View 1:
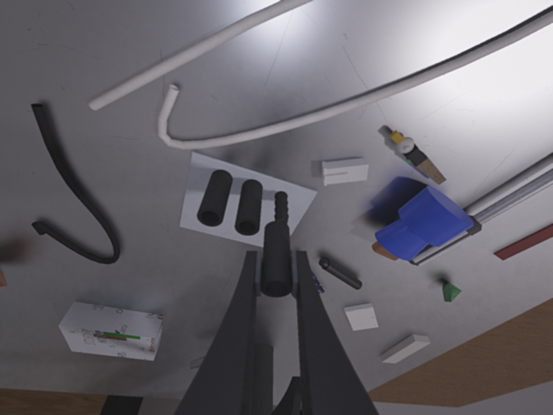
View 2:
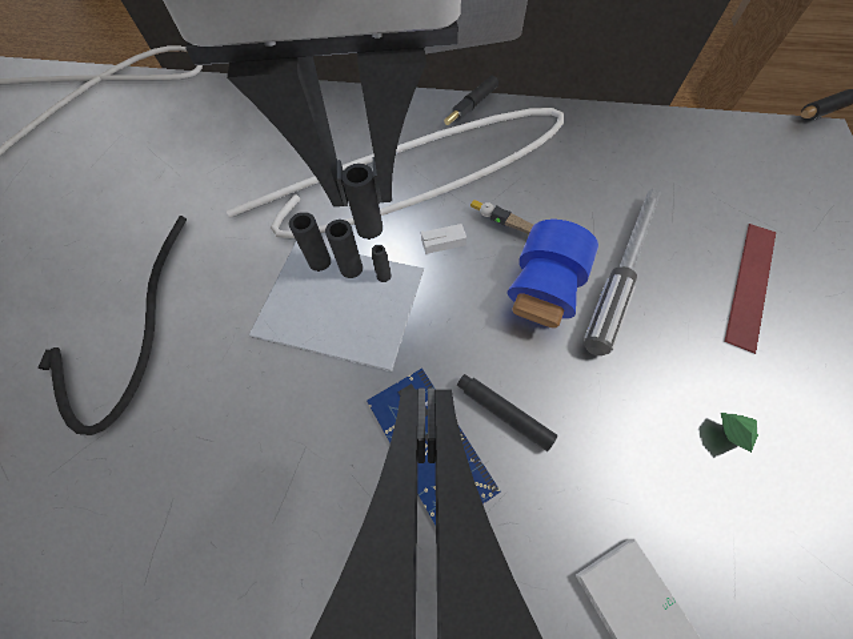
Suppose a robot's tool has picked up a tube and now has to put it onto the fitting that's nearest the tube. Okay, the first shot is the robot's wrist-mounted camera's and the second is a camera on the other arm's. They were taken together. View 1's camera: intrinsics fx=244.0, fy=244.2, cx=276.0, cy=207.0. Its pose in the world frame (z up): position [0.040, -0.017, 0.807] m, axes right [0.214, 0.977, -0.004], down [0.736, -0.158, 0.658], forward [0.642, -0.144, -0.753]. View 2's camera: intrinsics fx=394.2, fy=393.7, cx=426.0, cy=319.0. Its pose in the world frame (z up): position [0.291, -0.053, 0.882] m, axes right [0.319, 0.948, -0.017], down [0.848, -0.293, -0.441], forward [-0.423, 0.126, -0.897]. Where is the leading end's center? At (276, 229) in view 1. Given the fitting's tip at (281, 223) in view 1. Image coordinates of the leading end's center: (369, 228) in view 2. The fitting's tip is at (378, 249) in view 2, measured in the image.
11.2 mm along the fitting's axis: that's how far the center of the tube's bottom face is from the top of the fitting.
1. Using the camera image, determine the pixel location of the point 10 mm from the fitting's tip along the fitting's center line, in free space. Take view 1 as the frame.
(281, 235)
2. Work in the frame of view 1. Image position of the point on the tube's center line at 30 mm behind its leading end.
(276, 272)
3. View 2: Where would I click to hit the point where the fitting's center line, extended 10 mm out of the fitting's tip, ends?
(376, 238)
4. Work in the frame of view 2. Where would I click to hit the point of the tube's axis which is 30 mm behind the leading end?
(360, 189)
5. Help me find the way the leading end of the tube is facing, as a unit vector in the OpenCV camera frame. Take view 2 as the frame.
[0.02, 0.44, 0.90]
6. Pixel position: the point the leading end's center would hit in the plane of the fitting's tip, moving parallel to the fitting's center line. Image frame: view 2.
(372, 241)
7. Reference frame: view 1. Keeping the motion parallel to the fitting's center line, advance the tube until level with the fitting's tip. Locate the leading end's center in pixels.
(277, 216)
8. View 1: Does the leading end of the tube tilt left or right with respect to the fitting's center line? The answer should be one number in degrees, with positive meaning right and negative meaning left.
0
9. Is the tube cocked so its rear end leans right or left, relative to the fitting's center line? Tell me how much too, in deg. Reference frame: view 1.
0 deg
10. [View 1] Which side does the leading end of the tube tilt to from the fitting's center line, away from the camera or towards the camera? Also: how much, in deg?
0 deg
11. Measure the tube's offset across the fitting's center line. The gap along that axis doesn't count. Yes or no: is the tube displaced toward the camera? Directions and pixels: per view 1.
Yes
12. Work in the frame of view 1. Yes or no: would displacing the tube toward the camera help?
No
